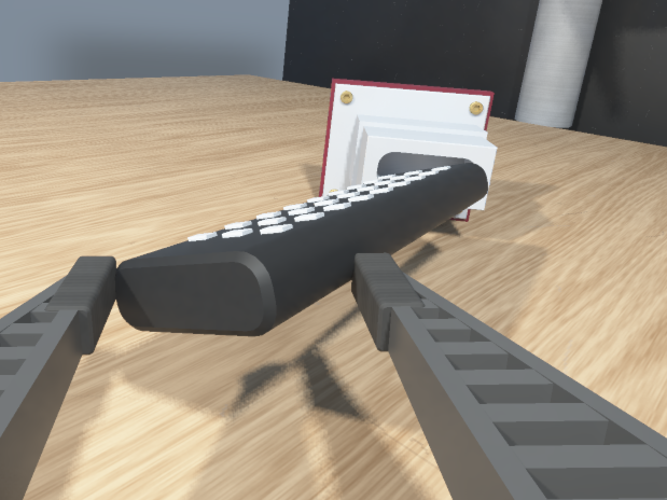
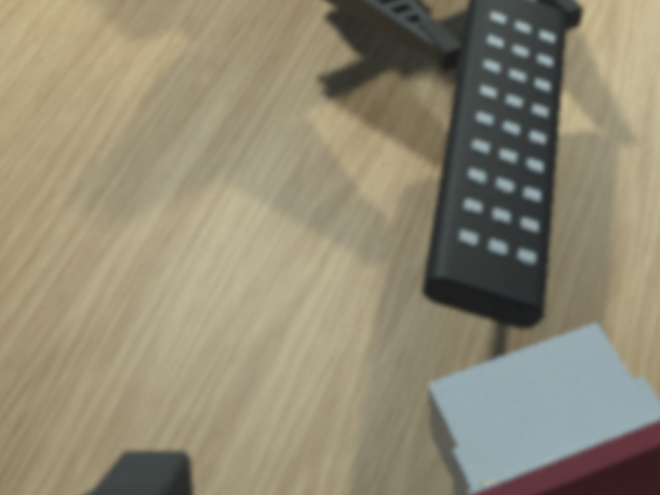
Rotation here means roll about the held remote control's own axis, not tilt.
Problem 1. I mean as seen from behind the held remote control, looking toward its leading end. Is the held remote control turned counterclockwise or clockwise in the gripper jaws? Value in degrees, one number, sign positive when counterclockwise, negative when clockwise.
+13.3
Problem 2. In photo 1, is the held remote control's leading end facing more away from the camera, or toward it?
away
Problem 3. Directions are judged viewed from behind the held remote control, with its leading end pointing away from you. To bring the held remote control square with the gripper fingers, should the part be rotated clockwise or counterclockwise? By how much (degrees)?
13.3 deg clockwise
